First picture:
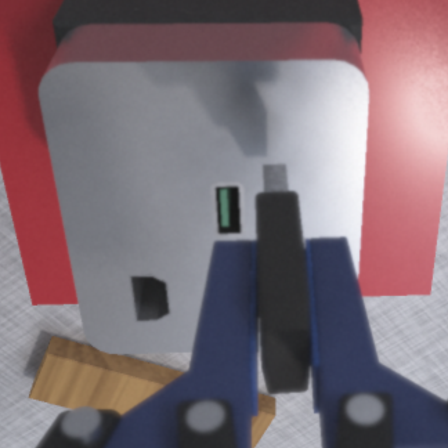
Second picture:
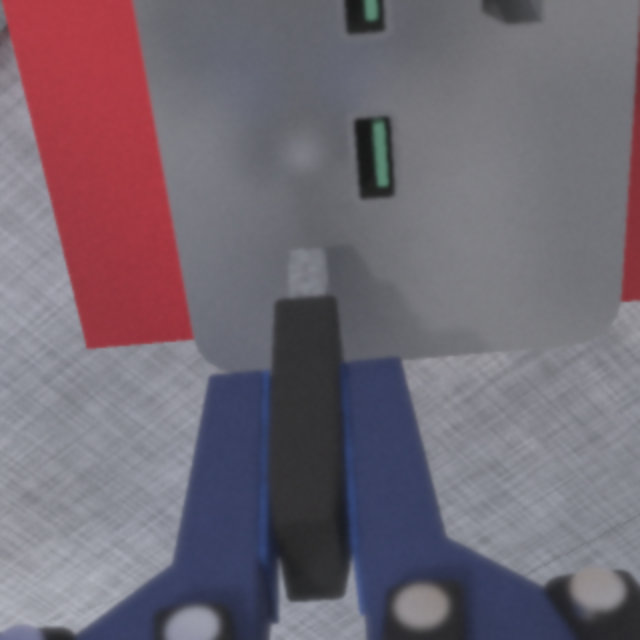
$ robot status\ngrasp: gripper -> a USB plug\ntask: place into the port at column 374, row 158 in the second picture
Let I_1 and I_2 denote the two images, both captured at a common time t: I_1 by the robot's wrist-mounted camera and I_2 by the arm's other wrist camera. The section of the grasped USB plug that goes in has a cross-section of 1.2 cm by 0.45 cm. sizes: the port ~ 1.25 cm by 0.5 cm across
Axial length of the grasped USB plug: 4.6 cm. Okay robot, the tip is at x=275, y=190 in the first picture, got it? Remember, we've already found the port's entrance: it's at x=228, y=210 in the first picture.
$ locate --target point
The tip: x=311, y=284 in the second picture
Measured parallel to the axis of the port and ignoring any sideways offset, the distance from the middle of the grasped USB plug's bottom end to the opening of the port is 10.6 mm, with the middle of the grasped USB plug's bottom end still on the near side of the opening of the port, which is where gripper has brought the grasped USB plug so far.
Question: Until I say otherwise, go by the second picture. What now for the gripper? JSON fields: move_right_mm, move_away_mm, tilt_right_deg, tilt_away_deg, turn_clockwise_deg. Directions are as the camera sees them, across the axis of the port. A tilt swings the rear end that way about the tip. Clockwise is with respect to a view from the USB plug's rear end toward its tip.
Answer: {"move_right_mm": 9.9, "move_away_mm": -12.4, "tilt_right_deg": 1, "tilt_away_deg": -3, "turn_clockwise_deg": 1}
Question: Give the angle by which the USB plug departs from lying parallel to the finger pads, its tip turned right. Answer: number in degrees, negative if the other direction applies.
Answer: 2
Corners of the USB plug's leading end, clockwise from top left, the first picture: x=262, y=164, x=286, y=163, x=287, y=215, x=264, y=216
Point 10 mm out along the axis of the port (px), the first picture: x=226, y=239
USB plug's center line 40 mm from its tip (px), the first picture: x=285, y=332
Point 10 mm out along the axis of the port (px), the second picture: x=380, y=195
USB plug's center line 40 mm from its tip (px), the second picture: x=310, y=514
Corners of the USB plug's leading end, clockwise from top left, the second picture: x=289, y=249, x=324, y=246, x=332, y=318, x=299, y=321
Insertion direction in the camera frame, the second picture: [-0.06, -0.53, 0.85]
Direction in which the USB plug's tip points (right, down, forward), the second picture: [-0.03, -0.57, 0.82]
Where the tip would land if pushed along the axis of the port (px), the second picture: x=310, y=241
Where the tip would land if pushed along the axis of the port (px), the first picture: x=274, y=160
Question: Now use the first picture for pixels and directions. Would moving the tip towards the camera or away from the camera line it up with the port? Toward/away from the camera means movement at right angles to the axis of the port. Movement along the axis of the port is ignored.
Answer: Away
